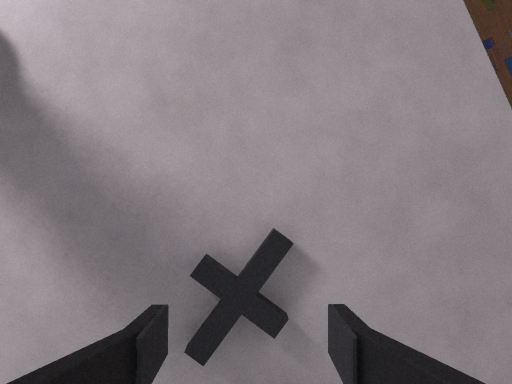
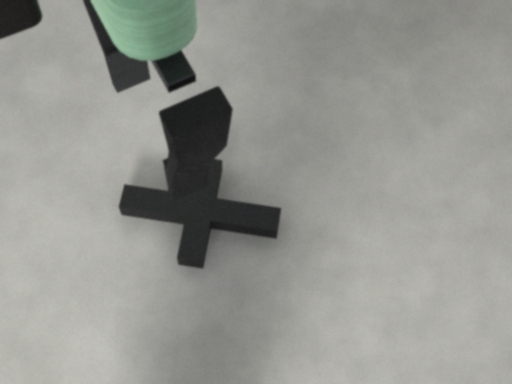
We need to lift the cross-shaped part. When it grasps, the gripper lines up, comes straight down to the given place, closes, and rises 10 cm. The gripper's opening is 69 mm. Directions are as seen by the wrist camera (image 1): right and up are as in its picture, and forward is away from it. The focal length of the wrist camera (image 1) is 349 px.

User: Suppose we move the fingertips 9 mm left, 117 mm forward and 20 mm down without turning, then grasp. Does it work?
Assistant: Yes

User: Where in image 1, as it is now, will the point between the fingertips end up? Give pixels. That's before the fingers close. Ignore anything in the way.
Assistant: [240, 294]
